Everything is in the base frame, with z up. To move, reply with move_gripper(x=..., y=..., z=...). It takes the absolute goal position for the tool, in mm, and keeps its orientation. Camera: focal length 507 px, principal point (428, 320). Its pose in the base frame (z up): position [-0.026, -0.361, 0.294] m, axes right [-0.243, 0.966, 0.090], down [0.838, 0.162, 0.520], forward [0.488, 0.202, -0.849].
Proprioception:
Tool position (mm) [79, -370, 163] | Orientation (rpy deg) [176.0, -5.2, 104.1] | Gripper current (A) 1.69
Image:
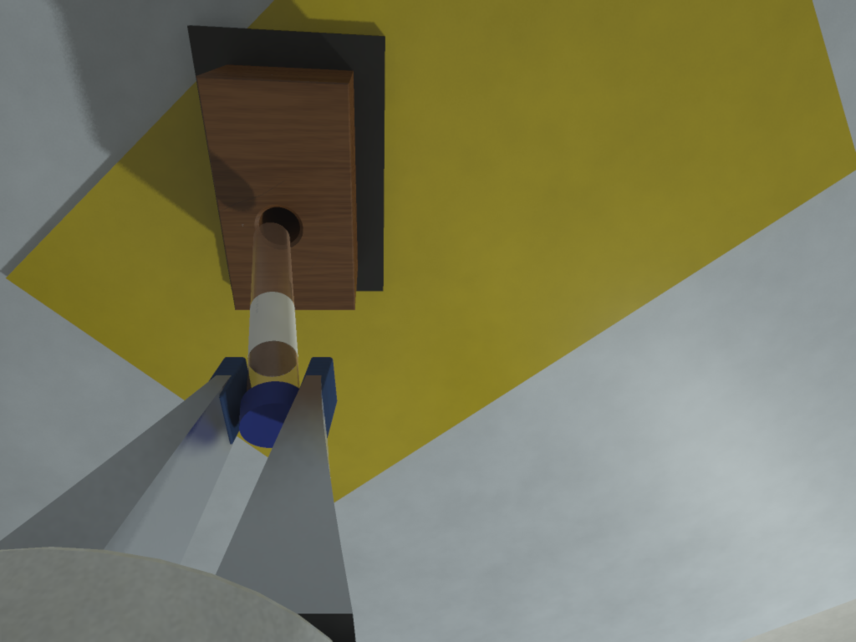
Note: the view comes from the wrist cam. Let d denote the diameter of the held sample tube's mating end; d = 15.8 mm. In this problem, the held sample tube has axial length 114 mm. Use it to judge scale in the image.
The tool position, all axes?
[79, -370, 163]
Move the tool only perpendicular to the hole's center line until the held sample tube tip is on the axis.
move_gripper(x=79, y=-369, z=163)
